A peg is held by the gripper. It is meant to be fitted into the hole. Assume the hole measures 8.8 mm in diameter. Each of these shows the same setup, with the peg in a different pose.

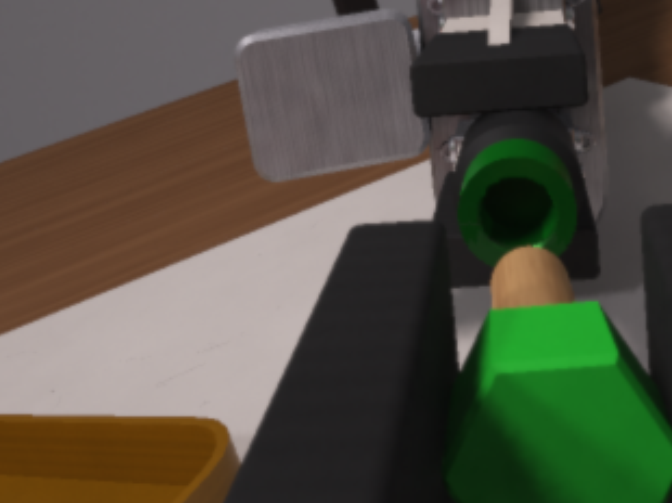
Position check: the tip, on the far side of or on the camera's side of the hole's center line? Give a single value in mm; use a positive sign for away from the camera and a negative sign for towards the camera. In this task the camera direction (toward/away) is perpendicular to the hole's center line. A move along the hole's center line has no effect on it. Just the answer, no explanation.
3.3

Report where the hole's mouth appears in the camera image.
(517, 214)

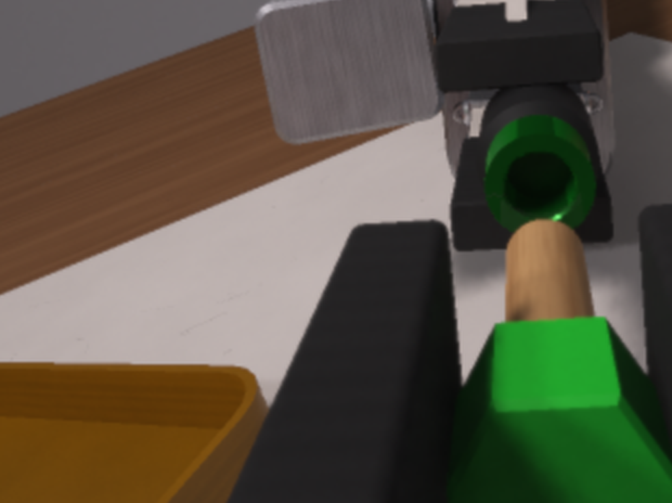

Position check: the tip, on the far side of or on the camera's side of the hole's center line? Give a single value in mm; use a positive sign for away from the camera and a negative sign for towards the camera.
0.0

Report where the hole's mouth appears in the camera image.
(539, 187)

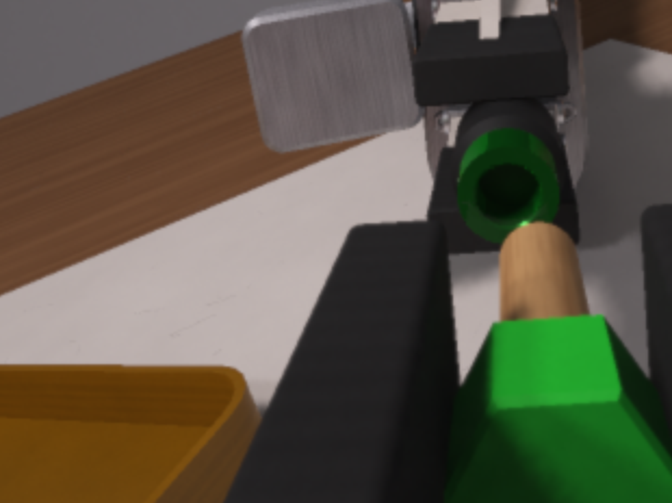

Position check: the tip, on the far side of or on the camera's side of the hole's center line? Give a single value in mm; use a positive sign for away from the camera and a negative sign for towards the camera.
-3.8

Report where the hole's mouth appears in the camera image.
(508, 196)

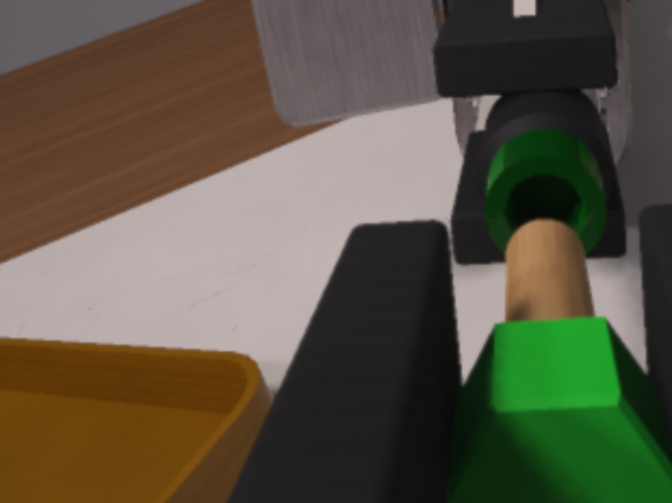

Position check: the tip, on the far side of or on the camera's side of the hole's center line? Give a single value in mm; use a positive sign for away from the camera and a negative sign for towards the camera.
-0.1

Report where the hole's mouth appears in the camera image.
(545, 212)

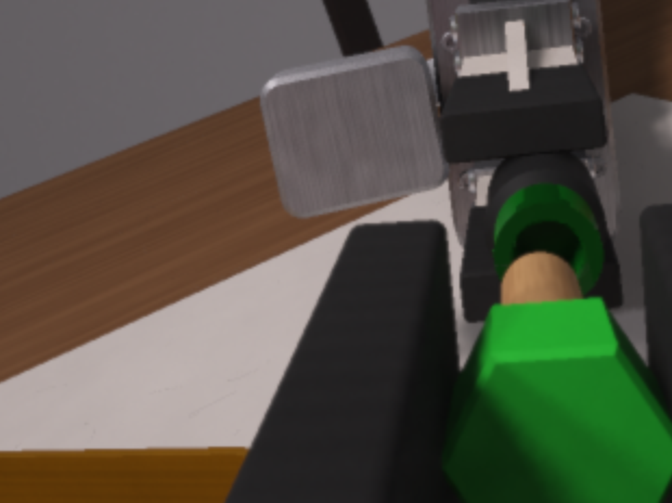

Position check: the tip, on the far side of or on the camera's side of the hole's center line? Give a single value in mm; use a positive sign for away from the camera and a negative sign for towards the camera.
-4.1

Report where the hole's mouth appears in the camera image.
(548, 255)

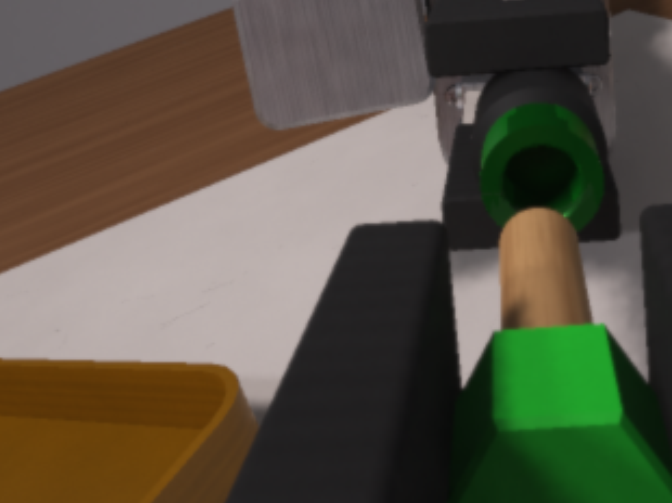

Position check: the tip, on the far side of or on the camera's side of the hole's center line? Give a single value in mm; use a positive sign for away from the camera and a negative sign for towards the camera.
2.8

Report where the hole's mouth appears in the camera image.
(541, 184)
